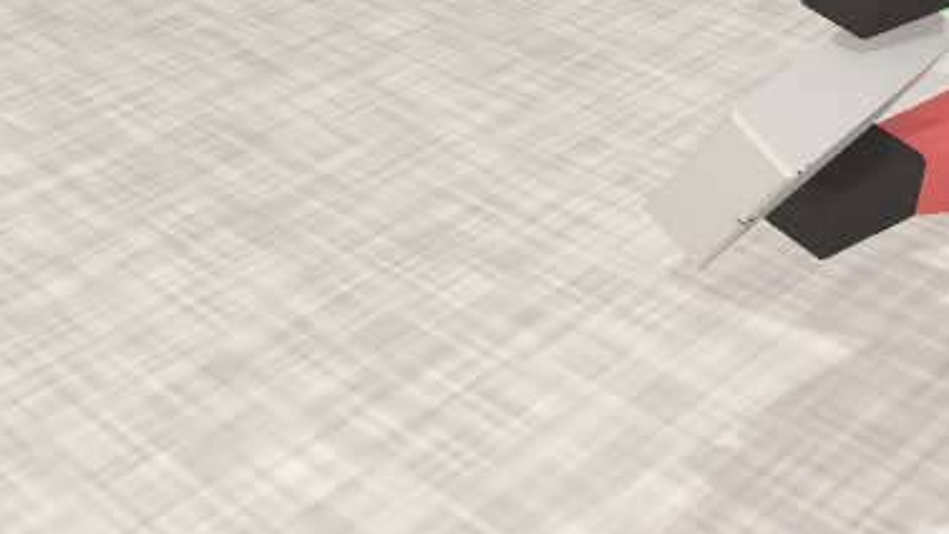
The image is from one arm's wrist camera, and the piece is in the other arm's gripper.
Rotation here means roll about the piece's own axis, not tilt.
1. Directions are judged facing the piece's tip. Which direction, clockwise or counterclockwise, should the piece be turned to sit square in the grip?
Counterclockwise
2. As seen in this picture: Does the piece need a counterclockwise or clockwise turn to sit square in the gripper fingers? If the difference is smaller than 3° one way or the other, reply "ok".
Counterclockwise
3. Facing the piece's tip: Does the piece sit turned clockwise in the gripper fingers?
Yes
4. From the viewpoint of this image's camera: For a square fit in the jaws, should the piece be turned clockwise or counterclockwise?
Counterclockwise
